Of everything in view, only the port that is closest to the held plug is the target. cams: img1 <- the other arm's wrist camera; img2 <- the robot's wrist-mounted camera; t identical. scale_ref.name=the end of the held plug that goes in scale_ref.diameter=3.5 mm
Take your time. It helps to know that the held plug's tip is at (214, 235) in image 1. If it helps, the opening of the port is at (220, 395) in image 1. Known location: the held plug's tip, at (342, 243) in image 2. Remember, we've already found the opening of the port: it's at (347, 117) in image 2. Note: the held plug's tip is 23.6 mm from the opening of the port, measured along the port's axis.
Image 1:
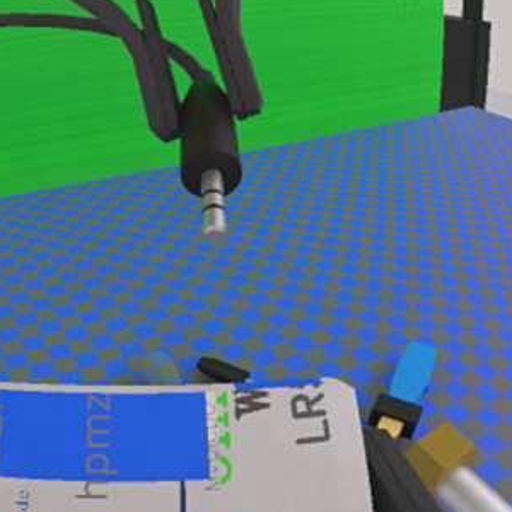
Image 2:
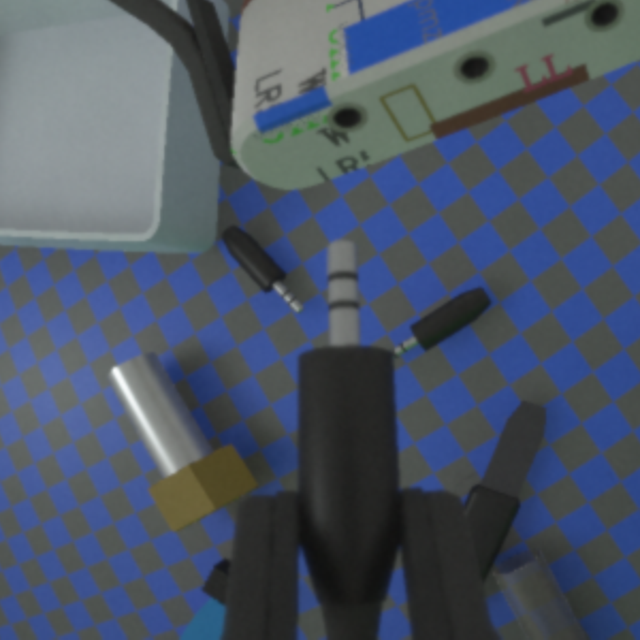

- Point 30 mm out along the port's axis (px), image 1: (200, 214)
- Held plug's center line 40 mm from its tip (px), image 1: (205, 94)
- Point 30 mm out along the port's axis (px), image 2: (364, 299)
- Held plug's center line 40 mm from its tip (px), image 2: (351, 594)
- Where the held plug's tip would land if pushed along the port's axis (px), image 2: (331, 106)
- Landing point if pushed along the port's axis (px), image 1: (232, 387)

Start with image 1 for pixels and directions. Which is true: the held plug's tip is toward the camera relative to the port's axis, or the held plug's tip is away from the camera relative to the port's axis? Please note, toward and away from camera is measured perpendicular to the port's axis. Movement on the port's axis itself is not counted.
Toward

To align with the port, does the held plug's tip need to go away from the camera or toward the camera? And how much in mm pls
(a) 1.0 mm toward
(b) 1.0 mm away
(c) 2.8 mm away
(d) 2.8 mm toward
c

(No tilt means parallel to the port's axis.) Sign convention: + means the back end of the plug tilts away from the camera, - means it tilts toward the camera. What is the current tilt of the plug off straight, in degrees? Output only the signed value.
+10.5

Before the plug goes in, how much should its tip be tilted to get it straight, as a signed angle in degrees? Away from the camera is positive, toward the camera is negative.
+10.5°

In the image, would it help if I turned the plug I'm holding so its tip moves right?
Yes

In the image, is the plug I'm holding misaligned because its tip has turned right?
No

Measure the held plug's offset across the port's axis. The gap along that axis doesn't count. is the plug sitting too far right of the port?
yes

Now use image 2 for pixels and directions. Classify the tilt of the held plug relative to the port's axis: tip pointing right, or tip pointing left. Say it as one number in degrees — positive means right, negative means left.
2.5

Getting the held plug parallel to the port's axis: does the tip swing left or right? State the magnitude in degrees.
Left, 2.5 deg

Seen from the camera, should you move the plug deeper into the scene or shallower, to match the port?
Deeper
